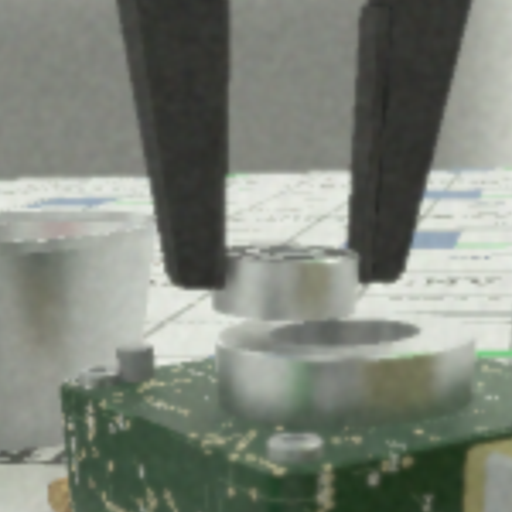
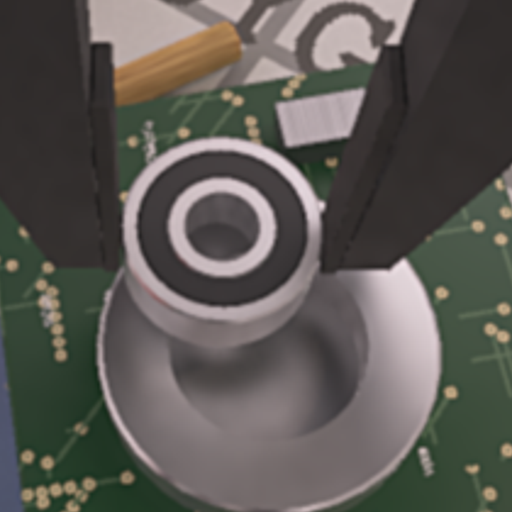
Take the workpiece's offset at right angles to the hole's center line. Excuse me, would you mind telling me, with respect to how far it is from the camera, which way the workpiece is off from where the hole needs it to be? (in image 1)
Too far from the camera

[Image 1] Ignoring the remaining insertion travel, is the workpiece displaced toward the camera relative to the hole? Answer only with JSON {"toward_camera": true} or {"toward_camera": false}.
{"toward_camera": false}

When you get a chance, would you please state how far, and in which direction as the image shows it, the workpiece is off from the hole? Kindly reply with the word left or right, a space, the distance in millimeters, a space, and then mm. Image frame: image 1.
left 7.9 mm

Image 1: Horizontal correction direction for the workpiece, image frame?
right

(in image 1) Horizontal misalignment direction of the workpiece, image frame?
left

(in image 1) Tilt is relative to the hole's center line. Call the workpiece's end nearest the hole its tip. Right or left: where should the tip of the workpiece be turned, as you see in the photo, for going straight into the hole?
right
